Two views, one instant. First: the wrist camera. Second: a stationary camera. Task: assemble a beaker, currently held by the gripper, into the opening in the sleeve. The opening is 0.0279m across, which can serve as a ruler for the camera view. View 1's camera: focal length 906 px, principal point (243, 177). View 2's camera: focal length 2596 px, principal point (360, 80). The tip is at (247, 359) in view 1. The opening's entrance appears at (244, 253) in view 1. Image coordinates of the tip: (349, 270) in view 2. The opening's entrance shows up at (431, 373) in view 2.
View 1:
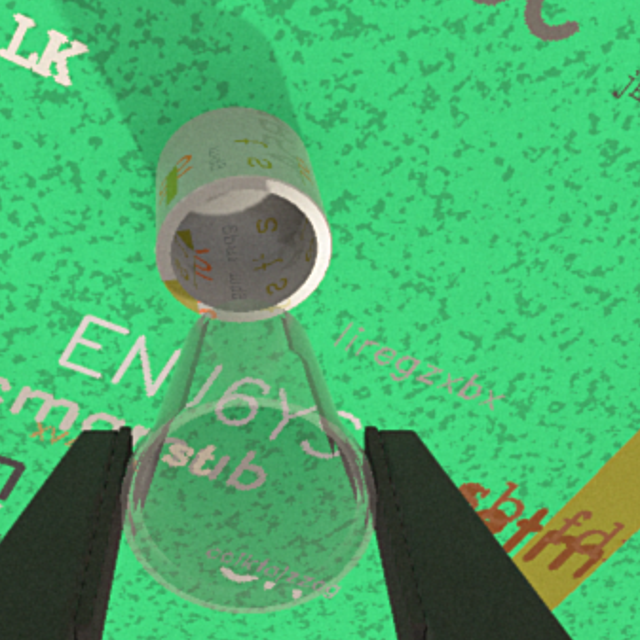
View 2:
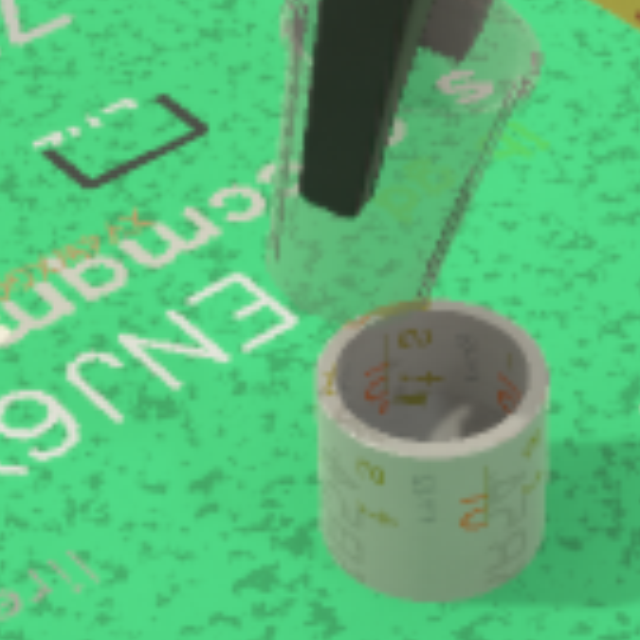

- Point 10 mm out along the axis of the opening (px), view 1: (248, 284)
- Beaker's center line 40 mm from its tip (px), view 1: (248, 500)
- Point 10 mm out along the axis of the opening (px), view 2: (431, 321)
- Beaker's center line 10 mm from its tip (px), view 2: (363, 216)
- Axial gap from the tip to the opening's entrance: 15 mm
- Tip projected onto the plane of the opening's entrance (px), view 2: (351, 350)
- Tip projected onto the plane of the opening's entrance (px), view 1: (240, 306)

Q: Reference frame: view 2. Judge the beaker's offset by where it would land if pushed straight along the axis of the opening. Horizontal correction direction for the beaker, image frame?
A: right

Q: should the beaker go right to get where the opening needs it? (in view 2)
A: yes

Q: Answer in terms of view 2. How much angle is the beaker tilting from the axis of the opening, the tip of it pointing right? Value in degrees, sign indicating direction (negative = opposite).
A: -13

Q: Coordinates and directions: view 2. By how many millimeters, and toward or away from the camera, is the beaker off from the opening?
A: 5 mm away from the camera.

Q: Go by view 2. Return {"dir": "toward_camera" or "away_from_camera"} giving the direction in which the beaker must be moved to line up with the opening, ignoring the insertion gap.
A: {"dir": "toward_camera"}
